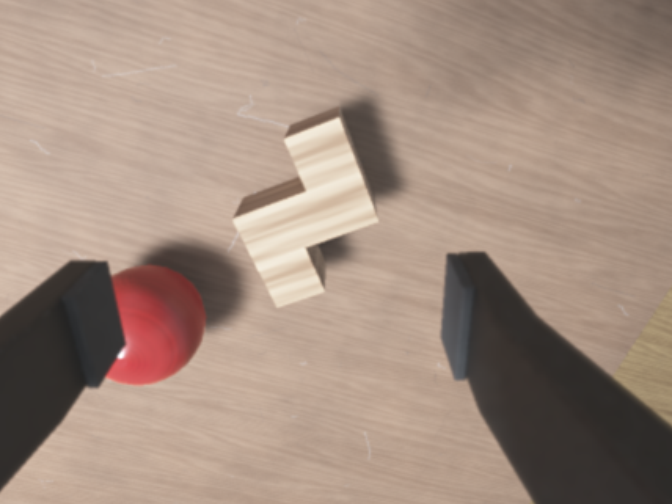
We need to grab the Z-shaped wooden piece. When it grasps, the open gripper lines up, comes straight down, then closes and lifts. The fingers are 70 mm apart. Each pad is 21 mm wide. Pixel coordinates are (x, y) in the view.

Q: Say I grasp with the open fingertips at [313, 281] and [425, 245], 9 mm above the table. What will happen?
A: A finger hits the Z-shaped wooden piece on the way in.
